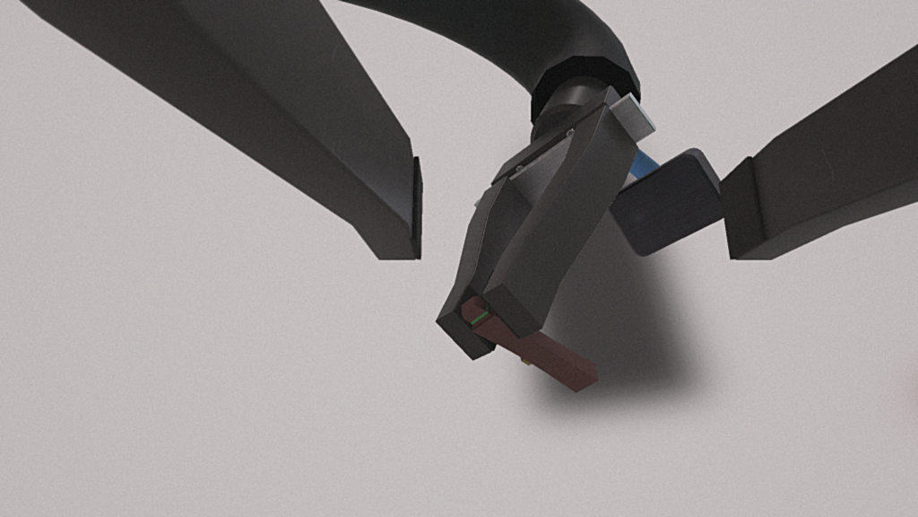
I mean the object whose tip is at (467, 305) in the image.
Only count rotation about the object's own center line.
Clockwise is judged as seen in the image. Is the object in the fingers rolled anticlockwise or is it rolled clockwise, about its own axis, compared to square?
anticlockwise
